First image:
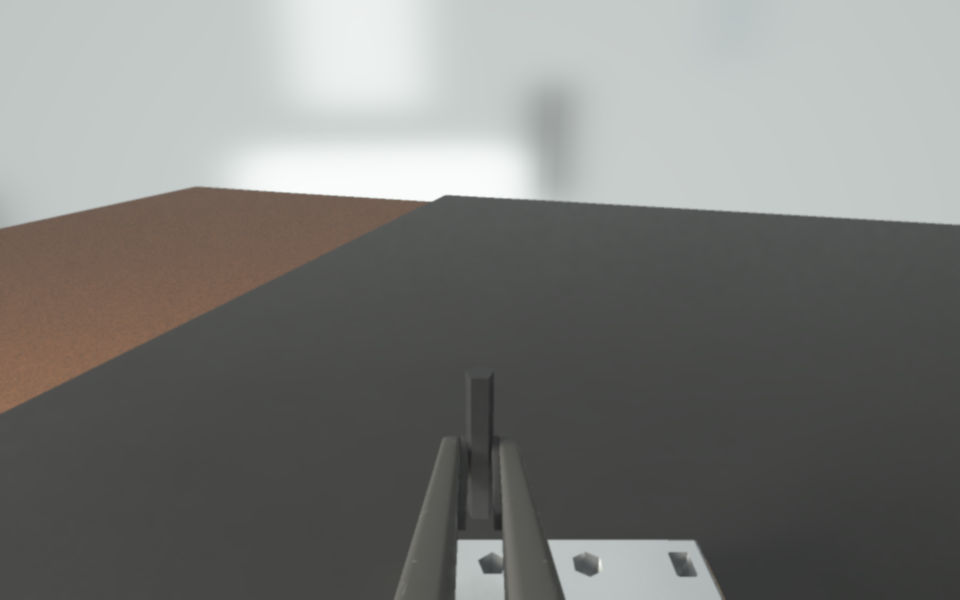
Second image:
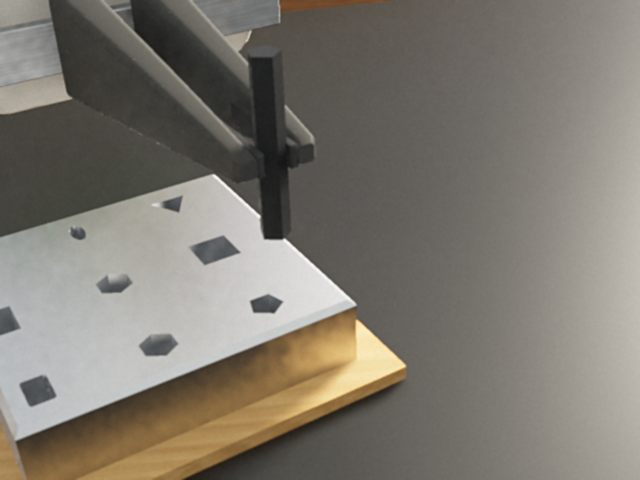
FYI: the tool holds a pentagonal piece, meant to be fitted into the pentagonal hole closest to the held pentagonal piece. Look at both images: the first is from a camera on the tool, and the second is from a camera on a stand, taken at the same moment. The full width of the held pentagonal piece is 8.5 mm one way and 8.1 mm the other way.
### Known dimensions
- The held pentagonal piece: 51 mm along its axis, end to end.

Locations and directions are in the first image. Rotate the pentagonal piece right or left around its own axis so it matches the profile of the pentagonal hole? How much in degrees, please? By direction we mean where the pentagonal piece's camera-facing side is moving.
0°
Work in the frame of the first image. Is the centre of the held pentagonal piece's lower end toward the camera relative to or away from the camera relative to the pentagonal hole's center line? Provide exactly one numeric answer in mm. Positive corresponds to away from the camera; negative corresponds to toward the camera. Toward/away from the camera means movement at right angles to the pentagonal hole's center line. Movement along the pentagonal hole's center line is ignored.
+0.3
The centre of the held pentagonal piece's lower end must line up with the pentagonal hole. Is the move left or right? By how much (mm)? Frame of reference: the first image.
4.2 mm right
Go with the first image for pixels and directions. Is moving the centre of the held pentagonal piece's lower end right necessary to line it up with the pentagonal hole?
Yes
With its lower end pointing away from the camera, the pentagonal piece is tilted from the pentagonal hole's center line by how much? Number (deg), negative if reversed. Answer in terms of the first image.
0
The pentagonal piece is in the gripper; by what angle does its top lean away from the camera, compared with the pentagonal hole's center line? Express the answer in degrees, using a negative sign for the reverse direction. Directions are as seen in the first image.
0
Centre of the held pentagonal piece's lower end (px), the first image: (480, 510)
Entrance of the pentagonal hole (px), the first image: (492, 563)
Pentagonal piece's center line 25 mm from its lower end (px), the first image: (479, 447)
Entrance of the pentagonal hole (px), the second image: (265, 304)
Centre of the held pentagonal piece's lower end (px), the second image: (275, 233)
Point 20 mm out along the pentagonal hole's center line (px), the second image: (261, 245)
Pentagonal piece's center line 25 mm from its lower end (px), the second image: (269, 150)
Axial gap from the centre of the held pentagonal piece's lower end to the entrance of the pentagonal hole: 22.6 mm
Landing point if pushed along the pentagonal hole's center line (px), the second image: (279, 300)
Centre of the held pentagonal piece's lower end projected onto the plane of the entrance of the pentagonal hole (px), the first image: (480, 563)
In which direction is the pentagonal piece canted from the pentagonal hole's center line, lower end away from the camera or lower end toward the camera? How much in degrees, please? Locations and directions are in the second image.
0°
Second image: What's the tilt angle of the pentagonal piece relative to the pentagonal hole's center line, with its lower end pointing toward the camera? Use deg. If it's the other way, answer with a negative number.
0
